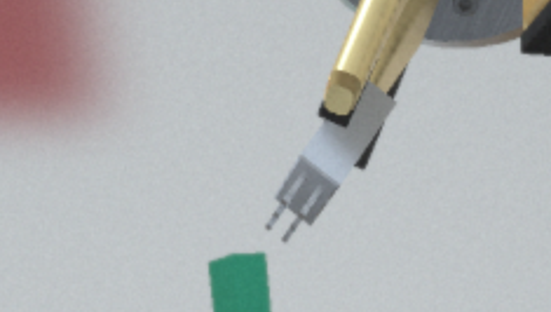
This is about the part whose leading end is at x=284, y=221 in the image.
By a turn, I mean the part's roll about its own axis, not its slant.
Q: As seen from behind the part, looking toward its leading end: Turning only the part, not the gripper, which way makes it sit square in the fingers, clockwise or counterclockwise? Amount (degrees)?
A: Clockwise, 11°
